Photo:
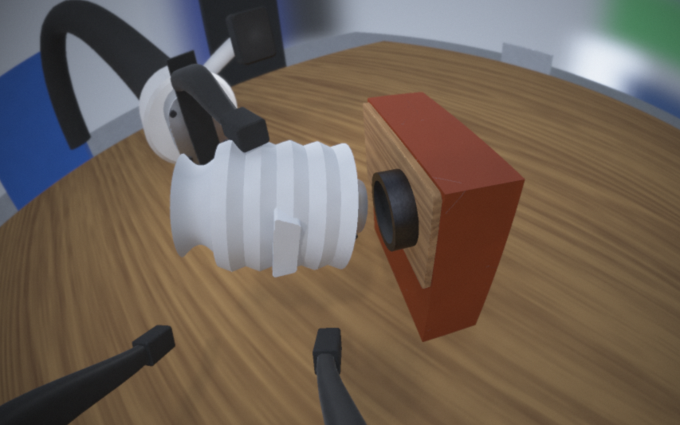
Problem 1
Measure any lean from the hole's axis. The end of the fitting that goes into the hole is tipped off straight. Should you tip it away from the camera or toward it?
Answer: toward
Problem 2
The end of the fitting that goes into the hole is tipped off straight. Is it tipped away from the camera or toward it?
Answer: away
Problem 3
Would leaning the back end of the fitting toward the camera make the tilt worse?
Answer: Yes
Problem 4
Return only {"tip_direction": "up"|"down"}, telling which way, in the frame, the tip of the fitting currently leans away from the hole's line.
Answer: {"tip_direction": "down"}
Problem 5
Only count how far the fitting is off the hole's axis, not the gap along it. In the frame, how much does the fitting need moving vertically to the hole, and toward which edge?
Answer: 4 mm, toward the bottom edge
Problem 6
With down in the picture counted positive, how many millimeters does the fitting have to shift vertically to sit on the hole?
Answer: 4 mm
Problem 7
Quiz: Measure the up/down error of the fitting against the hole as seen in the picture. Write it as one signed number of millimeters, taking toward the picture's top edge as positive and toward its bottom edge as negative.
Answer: +4 mm
